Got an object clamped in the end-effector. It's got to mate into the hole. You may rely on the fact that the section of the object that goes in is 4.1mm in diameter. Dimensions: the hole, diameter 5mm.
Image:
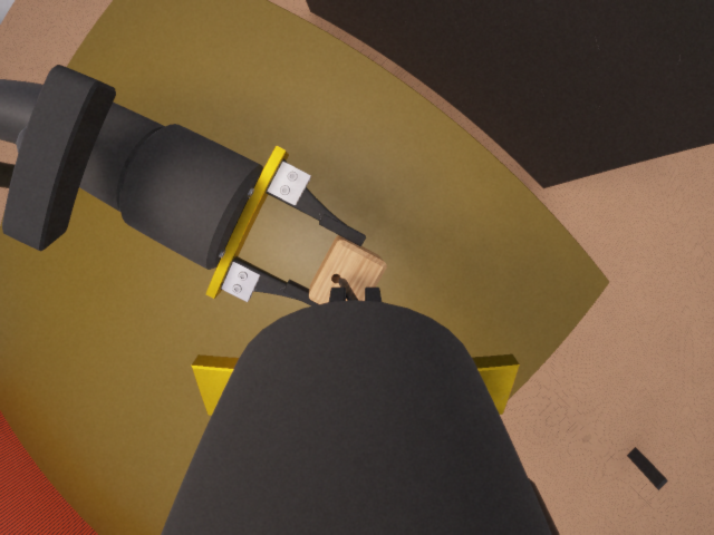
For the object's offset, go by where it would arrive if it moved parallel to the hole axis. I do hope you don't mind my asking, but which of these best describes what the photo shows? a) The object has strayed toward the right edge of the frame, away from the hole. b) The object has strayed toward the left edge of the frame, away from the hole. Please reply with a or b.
a
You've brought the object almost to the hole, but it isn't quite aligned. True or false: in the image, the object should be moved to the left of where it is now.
True
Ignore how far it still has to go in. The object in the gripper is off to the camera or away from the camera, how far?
To the camera, 1 mm.
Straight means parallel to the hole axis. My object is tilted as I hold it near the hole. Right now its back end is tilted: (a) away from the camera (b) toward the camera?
a
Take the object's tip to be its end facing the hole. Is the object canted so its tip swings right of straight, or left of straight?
Left
